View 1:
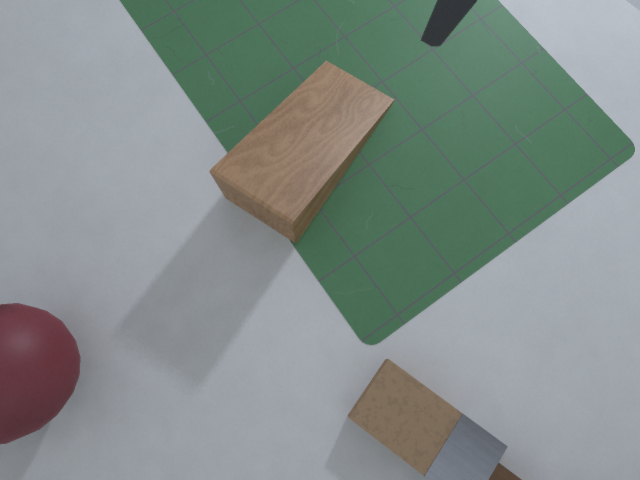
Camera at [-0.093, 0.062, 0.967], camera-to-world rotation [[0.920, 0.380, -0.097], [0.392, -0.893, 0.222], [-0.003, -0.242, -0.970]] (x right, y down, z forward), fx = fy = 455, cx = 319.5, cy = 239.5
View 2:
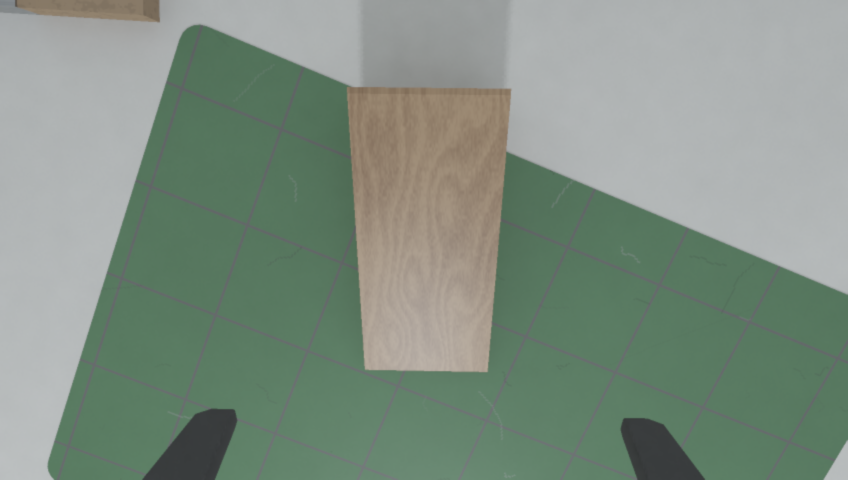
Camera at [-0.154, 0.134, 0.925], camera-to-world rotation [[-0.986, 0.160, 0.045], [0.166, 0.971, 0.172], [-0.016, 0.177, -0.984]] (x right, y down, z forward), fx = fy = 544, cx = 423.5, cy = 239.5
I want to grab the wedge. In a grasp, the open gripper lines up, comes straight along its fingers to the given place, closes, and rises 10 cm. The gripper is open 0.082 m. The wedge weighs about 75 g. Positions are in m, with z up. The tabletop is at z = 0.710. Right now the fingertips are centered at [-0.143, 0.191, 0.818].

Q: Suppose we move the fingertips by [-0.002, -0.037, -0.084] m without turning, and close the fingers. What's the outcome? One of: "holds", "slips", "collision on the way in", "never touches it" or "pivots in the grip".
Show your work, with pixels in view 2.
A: Open fingertips: [302, 201] and [534, 205]
Their height above the table: 0.024 m
Way in: clear.
The fingers overlap it by 0.005 m from their tips.
Width at the pads: 0.050 m
Once gripped, the pads press on it head-on.
Weight: about 75 g
Center of mass: [428, 203]
The pads can hold that.
Answer: holds

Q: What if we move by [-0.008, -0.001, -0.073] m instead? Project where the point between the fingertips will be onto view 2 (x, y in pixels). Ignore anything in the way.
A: [453, 308]

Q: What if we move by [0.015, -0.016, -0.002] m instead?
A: [346, 357]

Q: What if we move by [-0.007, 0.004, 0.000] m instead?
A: [461, 430]

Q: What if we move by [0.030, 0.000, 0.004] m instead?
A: [286, 451]

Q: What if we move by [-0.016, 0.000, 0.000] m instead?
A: [501, 409]

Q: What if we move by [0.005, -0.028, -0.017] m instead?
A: [388, 278]
